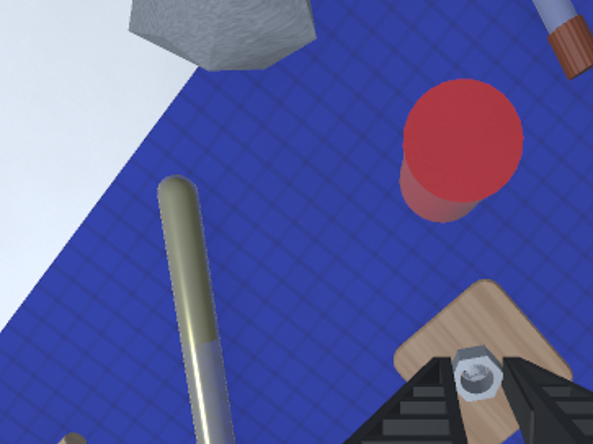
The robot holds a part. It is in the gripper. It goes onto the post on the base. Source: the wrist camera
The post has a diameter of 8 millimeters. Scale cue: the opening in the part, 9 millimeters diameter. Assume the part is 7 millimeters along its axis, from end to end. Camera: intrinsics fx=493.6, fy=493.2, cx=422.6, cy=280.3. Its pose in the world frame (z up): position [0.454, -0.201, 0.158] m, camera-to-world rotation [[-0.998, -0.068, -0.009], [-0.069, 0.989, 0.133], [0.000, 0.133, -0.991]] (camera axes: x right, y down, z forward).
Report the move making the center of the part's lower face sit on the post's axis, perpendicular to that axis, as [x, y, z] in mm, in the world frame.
[-2.4, 6.2, 0.0]
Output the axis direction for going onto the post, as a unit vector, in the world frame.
[0.00, 0.00, -1.00]
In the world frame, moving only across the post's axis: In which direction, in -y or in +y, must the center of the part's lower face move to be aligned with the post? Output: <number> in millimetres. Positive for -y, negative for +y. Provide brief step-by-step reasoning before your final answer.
Move right ≈ -0.2 mm, along [-0.92, -0.38, 0.00]
Move away from the camera ≈ 6.6 mm, along [-0.38, 0.92, 0.00]
y: -0.2 × -0.38 + 6.6 × 0.92 = 6.1 mm
So: -6.1
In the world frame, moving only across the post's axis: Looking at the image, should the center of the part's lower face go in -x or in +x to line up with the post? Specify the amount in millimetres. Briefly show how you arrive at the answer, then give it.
Move right ≈ -0.2 mm, along [-0.92, -0.38, 0.00]
Move away from the camera ≈ 6.6 mm, along [-0.38, 0.92, 0.00]
x: -0.2 × -0.92 + 6.6 × -0.38 = -2.3 mm
So: -x, 2.3 mm
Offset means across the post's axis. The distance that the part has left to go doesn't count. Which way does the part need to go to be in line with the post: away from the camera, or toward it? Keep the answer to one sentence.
It needs to go away from the camera.
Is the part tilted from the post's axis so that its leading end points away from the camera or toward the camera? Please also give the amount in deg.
Toward, 11°
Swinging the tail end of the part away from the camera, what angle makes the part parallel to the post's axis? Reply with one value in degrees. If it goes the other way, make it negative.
-11
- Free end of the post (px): [480, 386]
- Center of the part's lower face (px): [474, 366]
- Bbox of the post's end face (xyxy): [466, 373, 493, 399]
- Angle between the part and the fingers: 11°
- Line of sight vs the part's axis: 29°
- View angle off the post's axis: 21°
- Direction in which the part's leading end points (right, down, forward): [0.00, -0.33, 0.95]
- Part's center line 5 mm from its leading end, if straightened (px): [476, 372]
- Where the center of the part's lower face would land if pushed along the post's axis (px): [473, 365]
